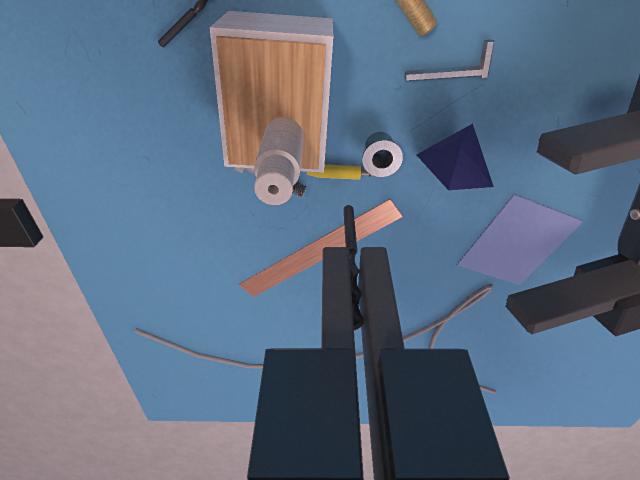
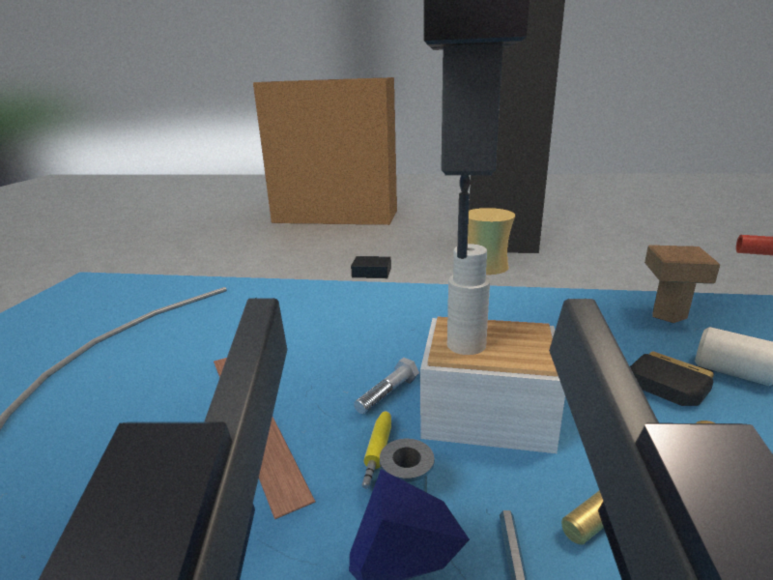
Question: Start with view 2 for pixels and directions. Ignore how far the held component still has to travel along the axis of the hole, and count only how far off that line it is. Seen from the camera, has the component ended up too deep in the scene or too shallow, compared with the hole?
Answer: Too shallow

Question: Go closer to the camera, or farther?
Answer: Farther.

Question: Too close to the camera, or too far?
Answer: Too close.

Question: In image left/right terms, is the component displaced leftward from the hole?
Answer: Yes

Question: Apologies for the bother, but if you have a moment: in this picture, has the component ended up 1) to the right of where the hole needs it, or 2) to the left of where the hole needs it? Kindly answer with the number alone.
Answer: 2
